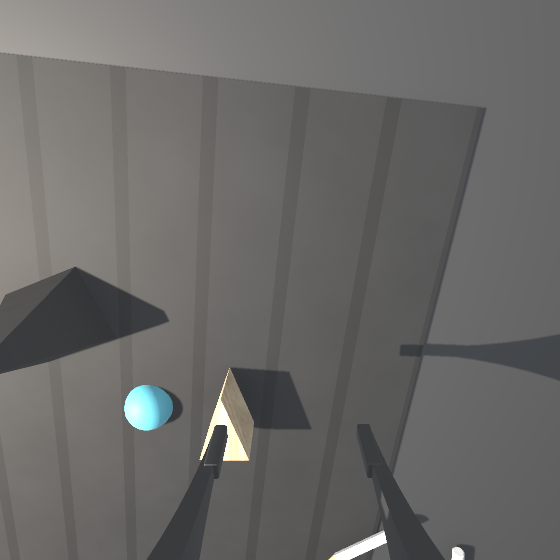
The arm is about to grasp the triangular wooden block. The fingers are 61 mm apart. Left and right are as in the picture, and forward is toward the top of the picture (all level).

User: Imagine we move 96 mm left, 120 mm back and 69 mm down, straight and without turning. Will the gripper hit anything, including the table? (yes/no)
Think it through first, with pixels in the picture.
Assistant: Path of the gripper's tip: [291, 430] to [163, 495]
Height above the table: 90 mm to 21 mm
Nothing is in the way.
Answer: no

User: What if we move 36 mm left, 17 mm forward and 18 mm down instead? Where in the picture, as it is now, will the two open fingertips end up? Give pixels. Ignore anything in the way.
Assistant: [160, 378] and [280, 376]

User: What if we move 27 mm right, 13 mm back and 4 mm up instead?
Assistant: [284, 459] and [413, 458]

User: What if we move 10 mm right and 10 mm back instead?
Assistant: [249, 448] and [376, 447]

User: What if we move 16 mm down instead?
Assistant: [232, 409] and [350, 407]

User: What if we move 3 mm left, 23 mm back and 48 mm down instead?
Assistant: [236, 407] and [334, 406]

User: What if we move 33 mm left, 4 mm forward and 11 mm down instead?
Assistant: [165, 408] and [286, 406]

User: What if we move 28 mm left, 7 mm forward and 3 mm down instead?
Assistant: [169, 414] and [297, 413]
